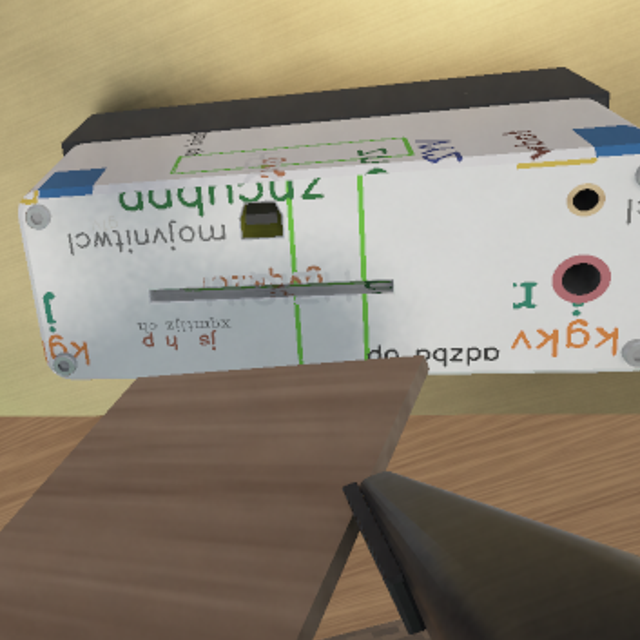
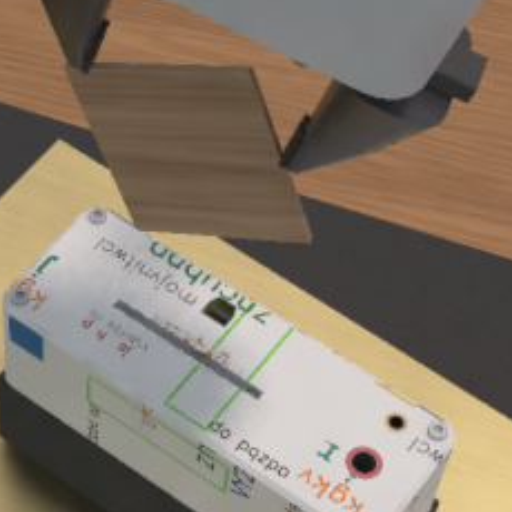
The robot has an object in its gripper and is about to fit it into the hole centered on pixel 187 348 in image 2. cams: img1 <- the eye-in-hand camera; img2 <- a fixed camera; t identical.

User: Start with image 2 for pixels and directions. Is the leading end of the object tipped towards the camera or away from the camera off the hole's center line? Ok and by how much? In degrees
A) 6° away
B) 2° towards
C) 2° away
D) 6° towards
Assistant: D

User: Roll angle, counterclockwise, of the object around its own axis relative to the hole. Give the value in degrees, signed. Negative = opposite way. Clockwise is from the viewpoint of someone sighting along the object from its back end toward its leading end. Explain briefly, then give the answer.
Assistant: Across its leading end, its midline runs from (138, 227) to (311, 240)
Matched to the hole, that would run from (151, 208) to (299, 261)
So it's rolled about 17° counterclockwise
Answer: 17

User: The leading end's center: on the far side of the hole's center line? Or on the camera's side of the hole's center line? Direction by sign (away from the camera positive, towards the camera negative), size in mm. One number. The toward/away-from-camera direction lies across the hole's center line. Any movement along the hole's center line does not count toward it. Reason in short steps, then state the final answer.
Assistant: Image 2: leading end at (222, 234), hole at (187, 348)
Image 1: leading end at (265, 373), hole at (267, 291)
Let g be the gap along the axis, d the offset away from image 2's camera, and s the offset to the right in image 2
s ≈ 6.0 mm
In image 2 it looks 31.0 mm out along the axis: 0.54 g + 0.84 d - 0.01 s = 31.0
In image 1 it looks 12.6 mm out along the axis: 0.42 g - 0.7 d - 0.57 s = 12.6
Solving: g = 48.2 mm, d = 6.0 mm
Answer: 6.0

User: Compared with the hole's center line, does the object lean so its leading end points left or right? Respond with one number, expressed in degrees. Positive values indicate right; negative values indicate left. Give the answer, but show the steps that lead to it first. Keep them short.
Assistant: Leading end at (222, 234)
50 mm back along its center line: (168, 98)
If it were straight, that would be at (238, 113)
The difference has a component of 71.8 px left
At about 4.11 px/mm, that's 71.8 / 4.11 = 17.5 mm
Its back end leans asin(17.5 / 50) = 20° that way, so its leading end points right
Answer: 20
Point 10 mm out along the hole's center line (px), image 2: (189, 329)
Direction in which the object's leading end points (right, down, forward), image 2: [0.32, 0.61, 0.72]
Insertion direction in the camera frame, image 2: [-0.02, 0.52, 0.85]
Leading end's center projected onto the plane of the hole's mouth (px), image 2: (210, 332)
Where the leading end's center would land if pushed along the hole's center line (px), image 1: (274, 255)
